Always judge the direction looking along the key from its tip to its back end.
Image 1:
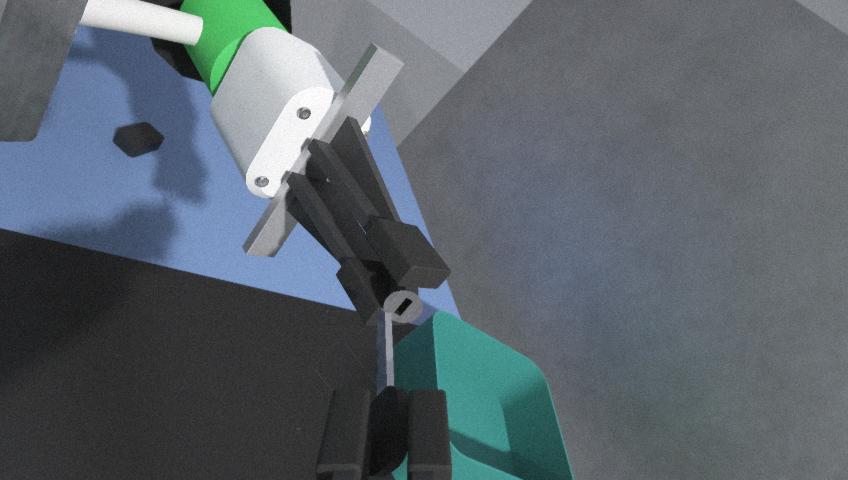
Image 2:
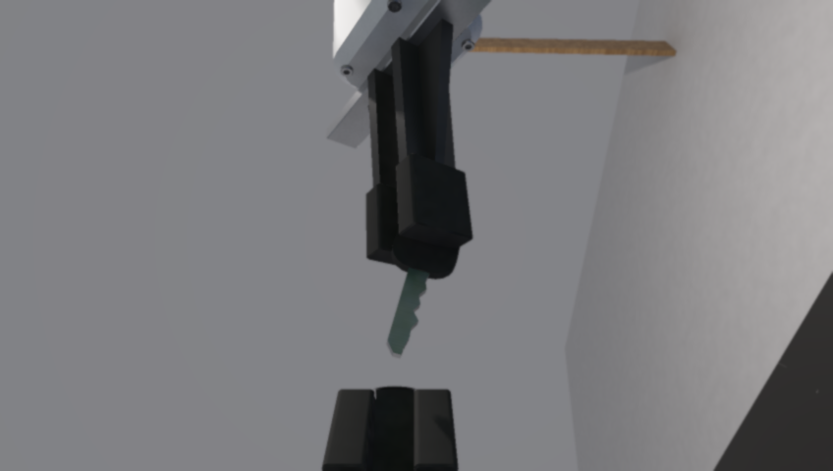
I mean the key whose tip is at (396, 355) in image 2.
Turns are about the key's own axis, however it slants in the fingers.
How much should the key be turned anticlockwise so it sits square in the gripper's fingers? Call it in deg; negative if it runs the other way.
-28

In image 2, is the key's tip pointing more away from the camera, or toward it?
Toward
